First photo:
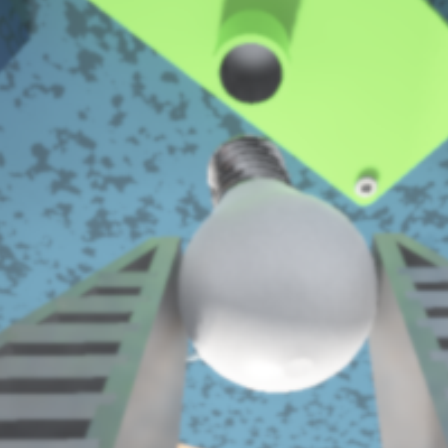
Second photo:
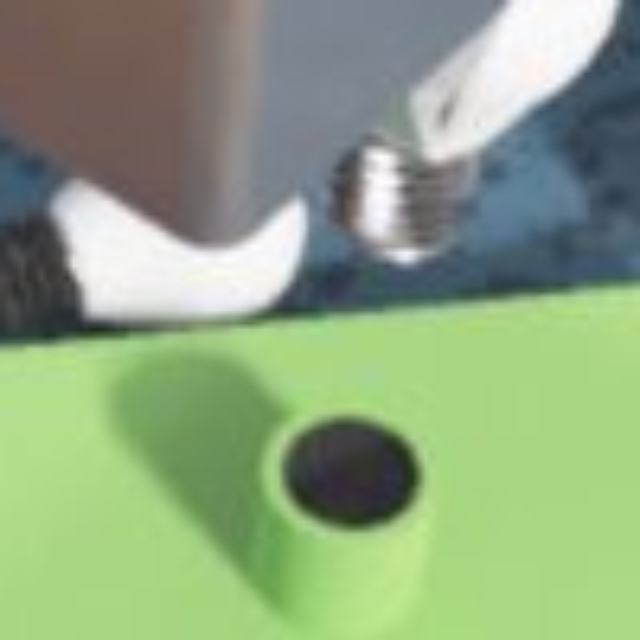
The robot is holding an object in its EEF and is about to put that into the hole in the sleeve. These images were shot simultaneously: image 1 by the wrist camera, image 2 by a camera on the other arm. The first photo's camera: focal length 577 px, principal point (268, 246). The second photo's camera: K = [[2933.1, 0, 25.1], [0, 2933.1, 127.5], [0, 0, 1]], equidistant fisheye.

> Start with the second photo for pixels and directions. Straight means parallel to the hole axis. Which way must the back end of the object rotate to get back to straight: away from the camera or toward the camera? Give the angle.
Toward the camera, 7°
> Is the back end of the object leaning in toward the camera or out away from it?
away
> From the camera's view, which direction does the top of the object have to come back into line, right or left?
Left
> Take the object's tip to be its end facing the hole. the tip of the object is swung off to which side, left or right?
left
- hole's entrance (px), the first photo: (251, 74)
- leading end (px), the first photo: (245, 166)
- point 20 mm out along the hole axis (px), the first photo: (248, 120)
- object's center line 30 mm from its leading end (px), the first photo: (283, 312)
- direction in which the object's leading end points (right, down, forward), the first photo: [-0.17, -0.66, 0.73]
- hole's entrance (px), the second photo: (351, 472)
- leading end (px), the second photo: (386, 214)
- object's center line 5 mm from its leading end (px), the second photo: (401, 168)
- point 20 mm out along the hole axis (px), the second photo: (370, 332)
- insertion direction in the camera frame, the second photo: [0.00, 0.69, 0.73]
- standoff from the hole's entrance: 35 mm
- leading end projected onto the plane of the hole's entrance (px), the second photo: (350, 472)
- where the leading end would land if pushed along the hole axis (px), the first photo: (251, 74)
